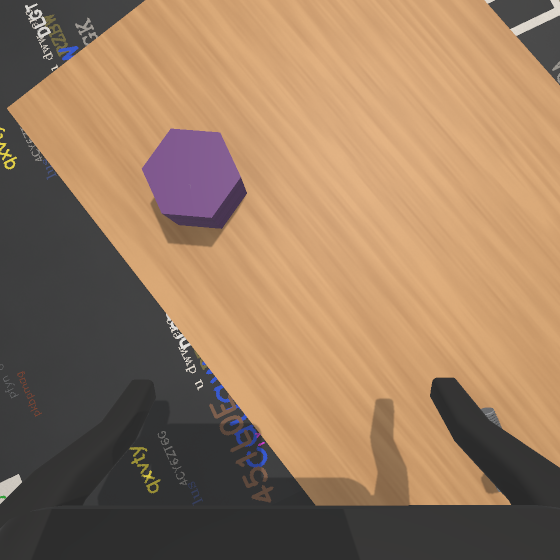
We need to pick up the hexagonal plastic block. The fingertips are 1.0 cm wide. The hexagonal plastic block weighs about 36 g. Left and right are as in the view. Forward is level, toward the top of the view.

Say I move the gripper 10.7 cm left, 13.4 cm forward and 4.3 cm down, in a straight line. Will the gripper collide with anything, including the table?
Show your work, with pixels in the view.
Path of the gripper's tip: (291, 389) to (85, 109)
Height above the table: 5.5 cm to 1.2 cm
After 12.7 cm, a finger hits the hexagonal plastic block at (240, 176).
Answer: Yes.

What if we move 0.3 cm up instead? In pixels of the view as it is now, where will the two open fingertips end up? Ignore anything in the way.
(151, 392) and (434, 390)

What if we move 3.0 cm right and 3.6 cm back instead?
(230, 485) and (512, 484)

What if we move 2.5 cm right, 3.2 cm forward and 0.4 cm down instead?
(222, 307) and (489, 304)

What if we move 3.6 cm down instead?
(181, 372) and (402, 370)

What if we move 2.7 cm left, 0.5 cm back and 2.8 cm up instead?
(39, 426) and (379, 424)

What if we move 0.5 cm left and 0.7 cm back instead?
(140, 409) and (417, 408)

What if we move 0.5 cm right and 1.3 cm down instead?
(176, 383) and (430, 381)

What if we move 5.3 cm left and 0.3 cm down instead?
(24, 387) and (291, 385)
